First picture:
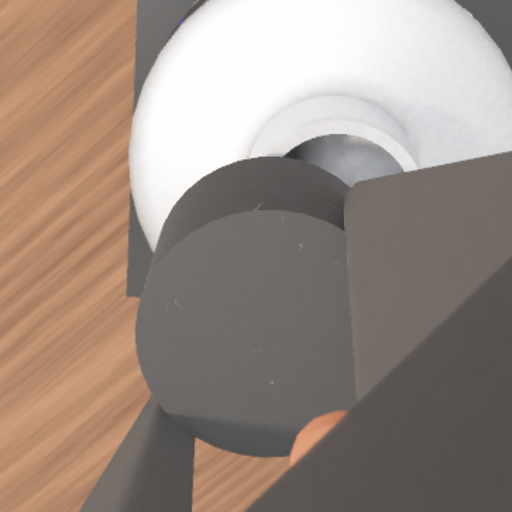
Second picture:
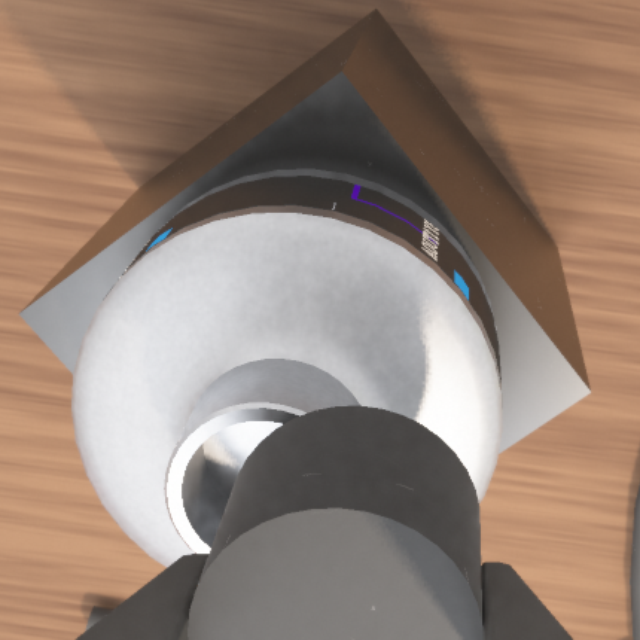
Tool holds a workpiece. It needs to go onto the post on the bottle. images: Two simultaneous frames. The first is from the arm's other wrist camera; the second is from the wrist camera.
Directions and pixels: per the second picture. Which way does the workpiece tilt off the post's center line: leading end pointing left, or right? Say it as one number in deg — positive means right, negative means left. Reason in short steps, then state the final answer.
Leading end at (355, 519)
20 mm back along its center line: (337, 630)
If it were straight, that would be at (337, 630)
The difference has a component of 0.0 px left
At about 10.71 px/mm, that's 0.0 / 10.71 = 0.0 mm
Its rear end leans asin(0.0 / 20) = 0° that way
So: 0

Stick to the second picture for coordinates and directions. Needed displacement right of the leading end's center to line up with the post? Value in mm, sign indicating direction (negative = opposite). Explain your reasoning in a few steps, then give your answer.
Leading end at (355, 519), post at (263, 495)
Gap along the axis ≈ 2.2 mm
Pushed straight on, it lands at (356, 508)
Its miss has a component of 94.0 px right
Scale that way ≈ 9.1 px/mm
Offset = 94.0 / 9.1 = 10.3 mm
So: -10.3
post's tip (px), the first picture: (337, 208)
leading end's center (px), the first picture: (270, 267)
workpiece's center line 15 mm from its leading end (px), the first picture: (269, 314)
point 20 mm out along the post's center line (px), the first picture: (346, 264)
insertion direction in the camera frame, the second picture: [0.00, -0.28, 0.96]
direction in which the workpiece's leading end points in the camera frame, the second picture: [0.00, -0.28, 0.96]
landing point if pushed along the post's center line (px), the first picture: (270, 261)

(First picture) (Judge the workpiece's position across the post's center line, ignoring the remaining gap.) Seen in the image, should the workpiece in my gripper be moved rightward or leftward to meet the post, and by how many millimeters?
Rightward, 8.4 mm

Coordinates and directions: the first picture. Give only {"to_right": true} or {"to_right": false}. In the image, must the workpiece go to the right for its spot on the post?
{"to_right": true}
